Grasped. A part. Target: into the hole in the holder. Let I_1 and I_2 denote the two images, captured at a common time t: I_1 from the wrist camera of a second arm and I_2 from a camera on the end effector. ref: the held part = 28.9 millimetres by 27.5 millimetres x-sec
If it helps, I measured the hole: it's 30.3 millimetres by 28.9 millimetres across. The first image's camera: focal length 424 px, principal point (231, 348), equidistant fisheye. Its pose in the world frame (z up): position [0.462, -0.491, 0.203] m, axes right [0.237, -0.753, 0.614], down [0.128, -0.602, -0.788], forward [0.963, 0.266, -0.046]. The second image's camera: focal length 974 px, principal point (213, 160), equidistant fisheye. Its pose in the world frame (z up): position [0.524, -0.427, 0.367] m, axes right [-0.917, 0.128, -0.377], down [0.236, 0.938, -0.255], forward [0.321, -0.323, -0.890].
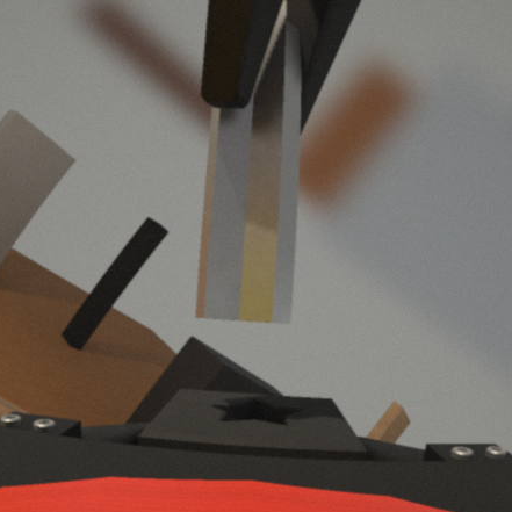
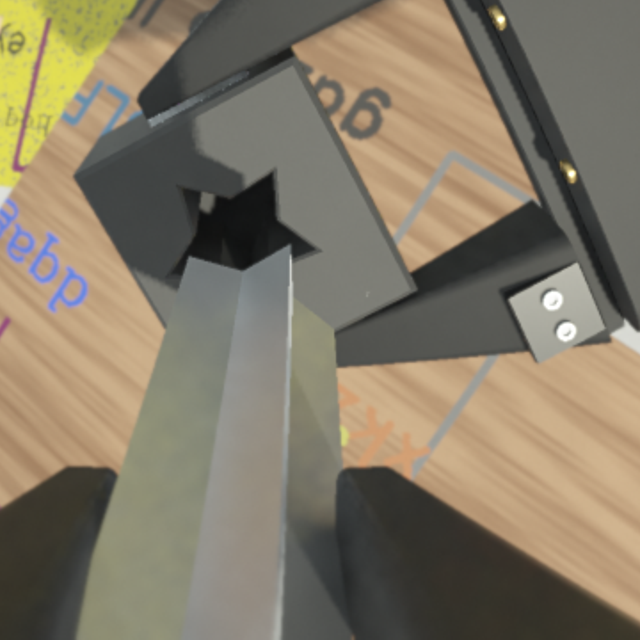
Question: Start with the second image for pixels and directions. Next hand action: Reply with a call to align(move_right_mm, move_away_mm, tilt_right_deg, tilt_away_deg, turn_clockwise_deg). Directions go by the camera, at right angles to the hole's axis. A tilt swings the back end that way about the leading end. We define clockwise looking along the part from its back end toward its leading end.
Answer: align(-2.0, -5.4, 3, -1, -2)
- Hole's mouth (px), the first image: (255, 410)
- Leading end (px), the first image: (241, 320)
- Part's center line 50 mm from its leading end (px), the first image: (252, 157)
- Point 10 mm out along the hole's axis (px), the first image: (257, 377)
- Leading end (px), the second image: (249, 314)
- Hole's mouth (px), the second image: (238, 240)
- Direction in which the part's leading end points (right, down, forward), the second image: [0.09, -0.25, 0.97]
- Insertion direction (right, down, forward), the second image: [0.03, -0.23, 0.97]
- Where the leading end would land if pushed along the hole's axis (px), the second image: (249, 266)
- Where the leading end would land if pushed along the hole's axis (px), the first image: (236, 408)
